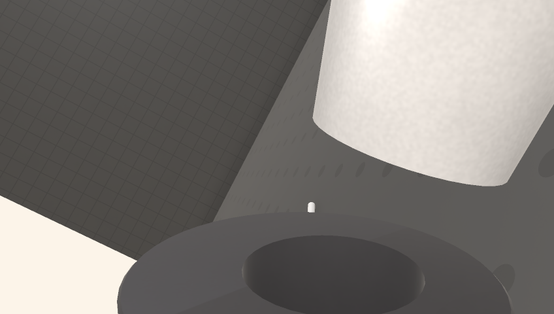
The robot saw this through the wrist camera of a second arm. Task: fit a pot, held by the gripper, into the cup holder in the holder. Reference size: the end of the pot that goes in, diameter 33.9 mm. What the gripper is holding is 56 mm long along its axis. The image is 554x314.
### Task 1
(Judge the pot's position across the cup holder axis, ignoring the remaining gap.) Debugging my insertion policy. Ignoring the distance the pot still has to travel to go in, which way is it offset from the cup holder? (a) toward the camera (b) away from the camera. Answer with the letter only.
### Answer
a
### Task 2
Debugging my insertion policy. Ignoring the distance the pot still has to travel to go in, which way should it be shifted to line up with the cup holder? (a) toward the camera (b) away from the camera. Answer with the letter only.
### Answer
b
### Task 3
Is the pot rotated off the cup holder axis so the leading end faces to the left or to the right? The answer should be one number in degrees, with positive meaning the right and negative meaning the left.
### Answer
-15
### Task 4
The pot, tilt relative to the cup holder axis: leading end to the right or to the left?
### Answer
left
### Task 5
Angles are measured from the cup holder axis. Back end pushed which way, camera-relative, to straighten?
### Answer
Away from the camera.
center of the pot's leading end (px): (407, 143)
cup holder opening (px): (331, 269)
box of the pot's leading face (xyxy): [313, 110, 507, 186]
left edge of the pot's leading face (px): (313, 115)
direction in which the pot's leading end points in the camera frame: [-0.25, 0.92, 0.30]
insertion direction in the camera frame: [-0.01, 0.97, 0.23]
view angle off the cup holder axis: 65 deg
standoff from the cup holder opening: 0.028 m
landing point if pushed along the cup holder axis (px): (396, 293)
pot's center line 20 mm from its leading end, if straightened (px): (415, 23)
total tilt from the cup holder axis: 15 deg
